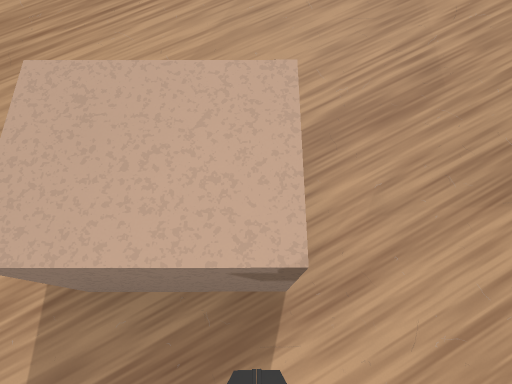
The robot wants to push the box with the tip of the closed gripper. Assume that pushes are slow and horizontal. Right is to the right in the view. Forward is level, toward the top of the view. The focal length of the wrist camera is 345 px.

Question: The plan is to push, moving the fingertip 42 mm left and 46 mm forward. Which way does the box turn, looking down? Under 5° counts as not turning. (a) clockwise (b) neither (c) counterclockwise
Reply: a

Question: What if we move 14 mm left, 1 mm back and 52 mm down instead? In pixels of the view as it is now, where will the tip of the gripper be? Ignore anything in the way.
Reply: (227, 362)

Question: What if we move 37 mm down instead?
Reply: (256, 364)
